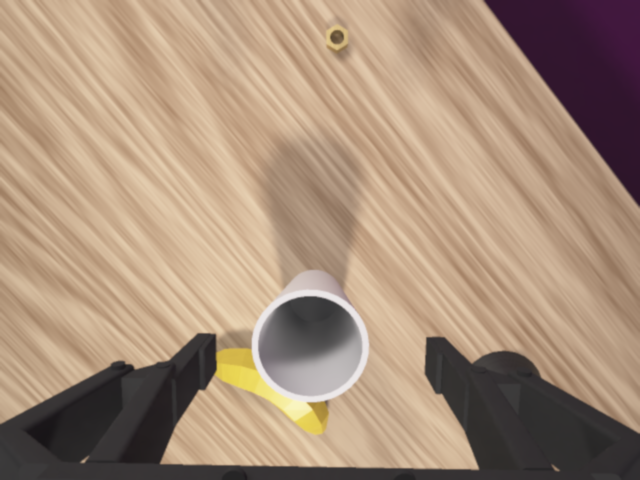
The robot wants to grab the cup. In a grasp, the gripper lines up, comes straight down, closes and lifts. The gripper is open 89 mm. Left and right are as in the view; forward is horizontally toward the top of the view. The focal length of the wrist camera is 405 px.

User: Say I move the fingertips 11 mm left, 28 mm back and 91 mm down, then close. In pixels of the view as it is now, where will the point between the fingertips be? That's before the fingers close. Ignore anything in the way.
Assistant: [305, 339]

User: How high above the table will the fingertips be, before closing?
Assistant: 68 mm

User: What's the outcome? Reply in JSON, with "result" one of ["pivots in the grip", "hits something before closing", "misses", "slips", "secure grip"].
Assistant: {"result": "secure grip"}
